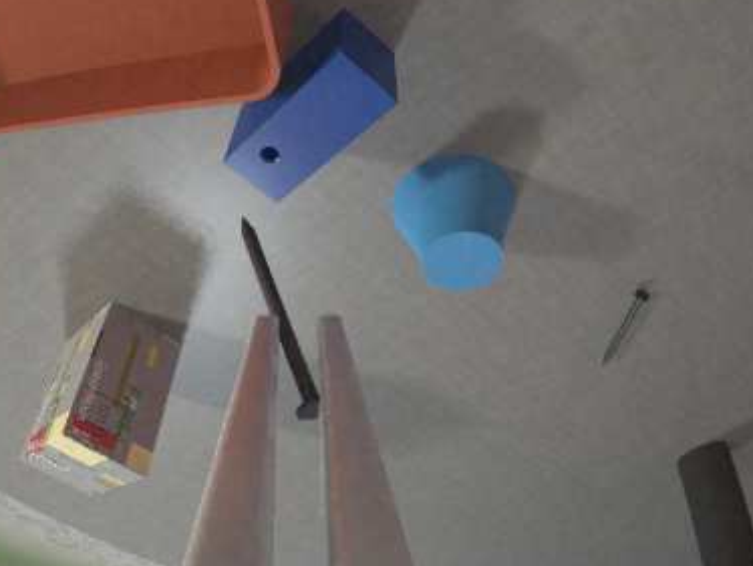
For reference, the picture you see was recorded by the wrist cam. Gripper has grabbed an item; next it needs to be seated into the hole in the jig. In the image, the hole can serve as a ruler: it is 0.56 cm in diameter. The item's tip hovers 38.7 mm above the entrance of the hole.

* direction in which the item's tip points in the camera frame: [-0.31, -0.65, 0.69]

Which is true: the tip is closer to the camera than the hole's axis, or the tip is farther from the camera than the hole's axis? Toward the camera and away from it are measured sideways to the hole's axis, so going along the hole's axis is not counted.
closer

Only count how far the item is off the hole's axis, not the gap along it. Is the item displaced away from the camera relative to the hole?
No
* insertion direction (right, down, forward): [0.10, -0.63, 0.77]

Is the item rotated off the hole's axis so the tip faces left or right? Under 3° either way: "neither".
left

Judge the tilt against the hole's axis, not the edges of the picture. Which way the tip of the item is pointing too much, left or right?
It points too much to the left.
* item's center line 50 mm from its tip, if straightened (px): (206, 367)
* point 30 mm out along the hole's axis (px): (256, 214)
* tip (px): (242, 217)
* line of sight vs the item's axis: 46°
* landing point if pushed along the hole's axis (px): (263, 139)
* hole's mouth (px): (269, 155)
